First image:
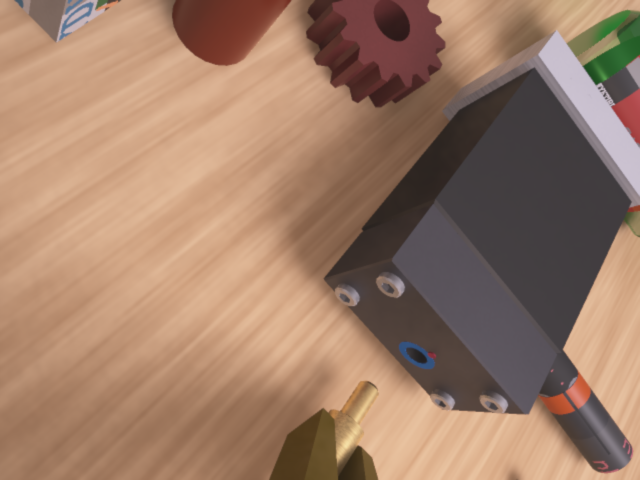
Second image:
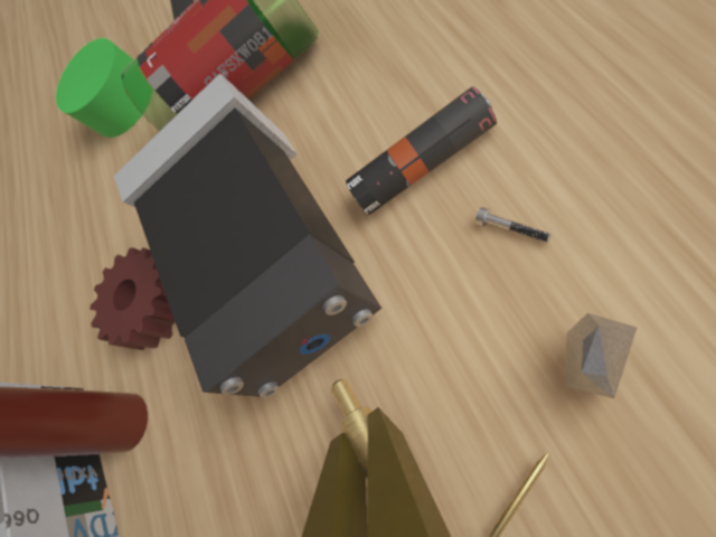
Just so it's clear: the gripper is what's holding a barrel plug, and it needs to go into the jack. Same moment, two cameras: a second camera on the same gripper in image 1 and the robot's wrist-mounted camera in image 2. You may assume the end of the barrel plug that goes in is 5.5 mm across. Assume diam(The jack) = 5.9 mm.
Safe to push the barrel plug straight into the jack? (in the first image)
No. Move the barrel plug 5.1 mm right and 4.8 mm toward the camera. Then push it straight in.
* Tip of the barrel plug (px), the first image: (370, 385)
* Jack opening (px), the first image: (416, 355)
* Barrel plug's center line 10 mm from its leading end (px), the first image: (348, 419)
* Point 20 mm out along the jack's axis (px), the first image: (373, 422)
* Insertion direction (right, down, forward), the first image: [0.57, -0.65, 0.50]
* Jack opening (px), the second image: (315, 344)
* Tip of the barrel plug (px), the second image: (337, 382)
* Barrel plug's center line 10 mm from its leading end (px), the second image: (353, 412)
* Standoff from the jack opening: 11.3 mm
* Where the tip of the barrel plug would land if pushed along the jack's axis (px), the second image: (321, 351)
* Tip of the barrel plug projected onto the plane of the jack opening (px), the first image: (394, 350)
